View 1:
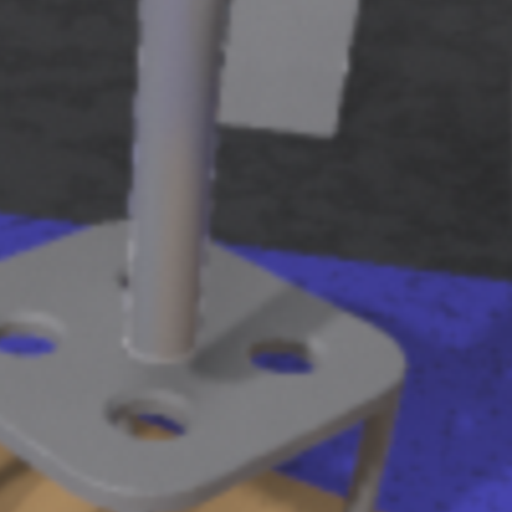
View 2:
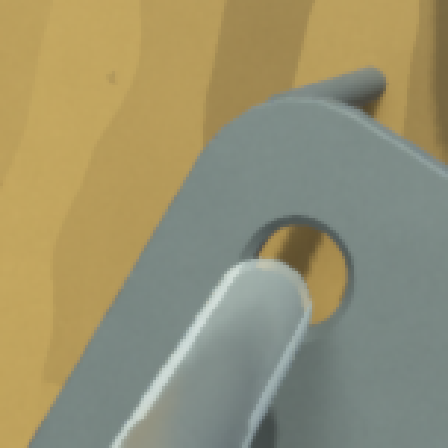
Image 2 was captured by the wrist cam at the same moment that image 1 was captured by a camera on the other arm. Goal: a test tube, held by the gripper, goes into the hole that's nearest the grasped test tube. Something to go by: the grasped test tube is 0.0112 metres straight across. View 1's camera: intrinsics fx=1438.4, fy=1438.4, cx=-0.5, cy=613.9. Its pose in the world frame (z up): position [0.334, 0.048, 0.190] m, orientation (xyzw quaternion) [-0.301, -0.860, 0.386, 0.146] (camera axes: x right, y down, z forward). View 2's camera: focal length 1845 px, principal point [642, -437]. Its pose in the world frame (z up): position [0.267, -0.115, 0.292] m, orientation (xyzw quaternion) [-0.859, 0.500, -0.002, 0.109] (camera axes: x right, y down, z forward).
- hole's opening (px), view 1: [150, 413]
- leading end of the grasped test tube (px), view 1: [161, 352]
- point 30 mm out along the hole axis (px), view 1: [169, 230]
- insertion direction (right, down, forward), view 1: [-0.02, 0.75, 0.66]
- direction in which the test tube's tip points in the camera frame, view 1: [-0.01, 0.87, 0.50]
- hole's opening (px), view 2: [294, 279]
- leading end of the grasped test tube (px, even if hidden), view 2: [264, 305]
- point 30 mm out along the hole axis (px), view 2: [209, 335]
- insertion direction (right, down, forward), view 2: [0.11, 0.19, 0.98]
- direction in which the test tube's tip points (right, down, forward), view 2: [0.02, 0.01, 1.00]
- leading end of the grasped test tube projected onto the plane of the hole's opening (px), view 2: [290, 287]
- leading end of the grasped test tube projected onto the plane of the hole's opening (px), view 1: [155, 410]
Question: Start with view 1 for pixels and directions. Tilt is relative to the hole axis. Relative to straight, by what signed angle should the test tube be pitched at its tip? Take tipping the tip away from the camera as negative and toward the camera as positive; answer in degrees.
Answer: -11°
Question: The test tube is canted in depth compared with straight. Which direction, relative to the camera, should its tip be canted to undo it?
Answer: Away from the camera
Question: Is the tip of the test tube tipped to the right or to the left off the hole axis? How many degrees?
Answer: 2 degrees right
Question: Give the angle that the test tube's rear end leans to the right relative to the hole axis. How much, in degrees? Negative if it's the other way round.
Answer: -2
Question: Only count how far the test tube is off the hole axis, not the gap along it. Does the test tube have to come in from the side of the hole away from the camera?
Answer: Yes
